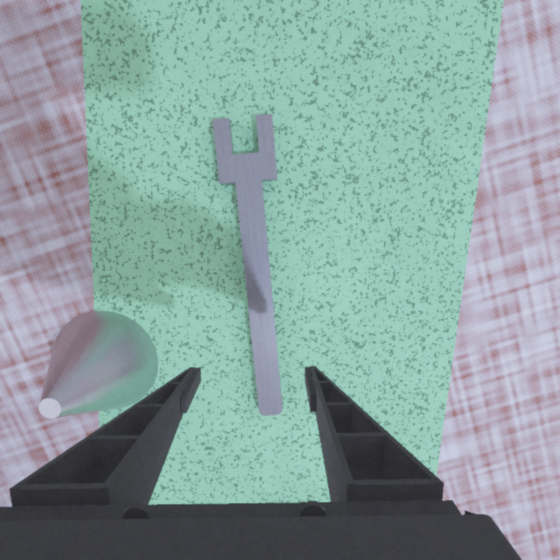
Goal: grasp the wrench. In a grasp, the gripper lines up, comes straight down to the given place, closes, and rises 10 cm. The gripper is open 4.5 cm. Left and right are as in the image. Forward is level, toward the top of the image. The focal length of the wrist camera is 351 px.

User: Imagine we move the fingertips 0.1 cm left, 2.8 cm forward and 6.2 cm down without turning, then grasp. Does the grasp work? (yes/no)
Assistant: yes

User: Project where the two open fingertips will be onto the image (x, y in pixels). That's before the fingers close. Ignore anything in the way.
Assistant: (219, 283) and (295, 283)
